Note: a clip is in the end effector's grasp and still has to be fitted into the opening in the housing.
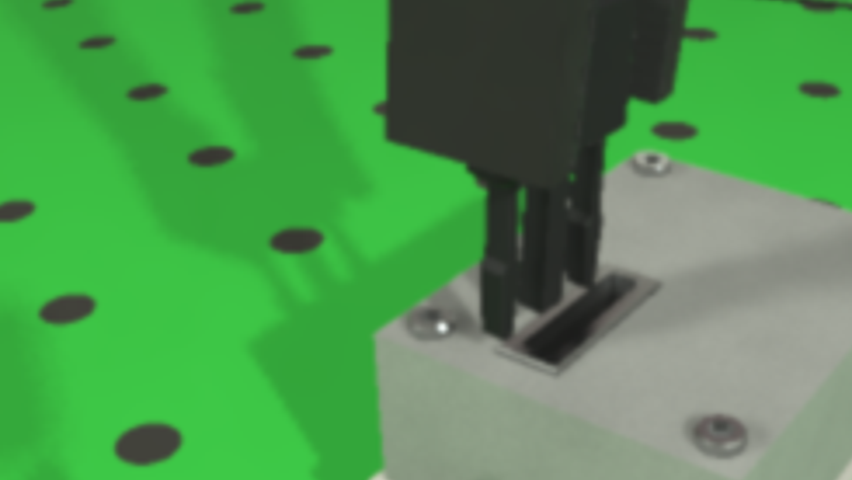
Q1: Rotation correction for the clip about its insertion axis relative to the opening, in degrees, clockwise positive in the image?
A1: -4

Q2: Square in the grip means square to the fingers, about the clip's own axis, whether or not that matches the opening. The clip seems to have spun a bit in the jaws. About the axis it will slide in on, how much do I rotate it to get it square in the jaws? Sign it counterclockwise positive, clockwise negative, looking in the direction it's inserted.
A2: 13°

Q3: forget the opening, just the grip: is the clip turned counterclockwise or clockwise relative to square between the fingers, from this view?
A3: clockwise

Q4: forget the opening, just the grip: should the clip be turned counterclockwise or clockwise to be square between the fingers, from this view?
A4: counterclockwise

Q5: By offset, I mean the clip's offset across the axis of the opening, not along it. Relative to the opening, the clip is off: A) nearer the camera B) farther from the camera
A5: A

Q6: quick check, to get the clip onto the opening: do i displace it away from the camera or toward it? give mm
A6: away from the camera, 3.8 mm

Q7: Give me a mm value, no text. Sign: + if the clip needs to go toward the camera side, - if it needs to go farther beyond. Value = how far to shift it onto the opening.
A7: -3.8

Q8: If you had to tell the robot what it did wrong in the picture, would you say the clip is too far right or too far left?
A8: I'd say it's too far left.

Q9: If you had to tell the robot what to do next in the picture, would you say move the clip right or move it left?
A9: I'd say move it right.

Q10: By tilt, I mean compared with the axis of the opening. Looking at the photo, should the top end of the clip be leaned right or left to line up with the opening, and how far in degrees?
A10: Left, 3°

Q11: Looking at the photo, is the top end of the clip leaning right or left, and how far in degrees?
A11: Right, 3°
